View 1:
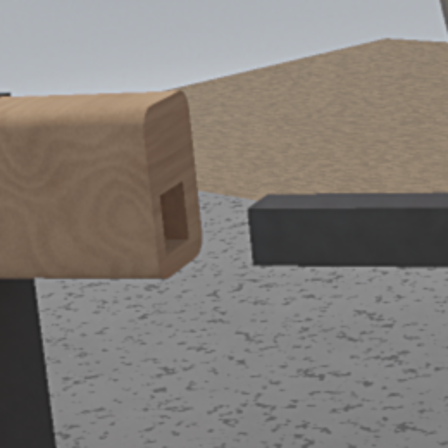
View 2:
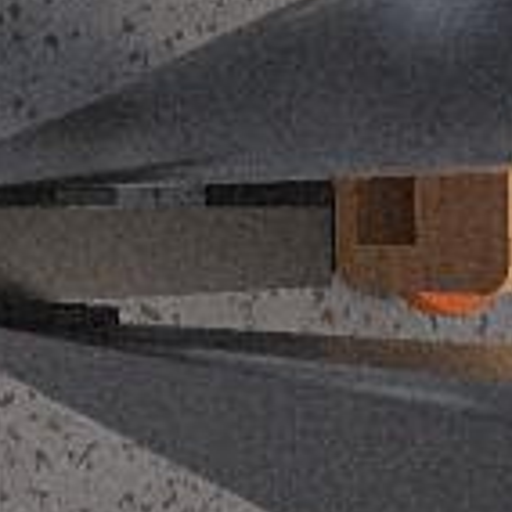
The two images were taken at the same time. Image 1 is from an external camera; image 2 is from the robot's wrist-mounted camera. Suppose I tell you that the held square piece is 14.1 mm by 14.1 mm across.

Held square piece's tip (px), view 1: (260, 229)
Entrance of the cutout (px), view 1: (174, 217)
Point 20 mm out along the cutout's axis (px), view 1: (253, 217)
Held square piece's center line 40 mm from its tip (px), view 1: (421, 229)
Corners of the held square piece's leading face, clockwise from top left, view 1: (246, 208), (267, 193), (273, 249), (252, 266)
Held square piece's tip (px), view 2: (303, 246)
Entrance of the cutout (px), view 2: (385, 206)
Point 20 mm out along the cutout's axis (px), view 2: (318, 209)
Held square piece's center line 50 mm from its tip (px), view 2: (95, 252)
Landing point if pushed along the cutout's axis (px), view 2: (366, 242)
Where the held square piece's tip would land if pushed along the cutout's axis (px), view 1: (187, 230)
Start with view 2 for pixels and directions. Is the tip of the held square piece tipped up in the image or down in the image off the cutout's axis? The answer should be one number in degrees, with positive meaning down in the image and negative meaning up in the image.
+1.3
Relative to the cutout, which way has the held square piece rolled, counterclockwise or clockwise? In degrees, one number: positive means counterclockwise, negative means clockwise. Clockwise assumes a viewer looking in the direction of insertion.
0.0
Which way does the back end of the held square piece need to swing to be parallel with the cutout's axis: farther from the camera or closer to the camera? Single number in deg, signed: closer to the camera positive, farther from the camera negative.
-0.1
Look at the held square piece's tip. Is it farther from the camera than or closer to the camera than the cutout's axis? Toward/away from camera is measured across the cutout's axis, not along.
Farther
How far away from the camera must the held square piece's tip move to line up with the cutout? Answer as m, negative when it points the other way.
-0.005
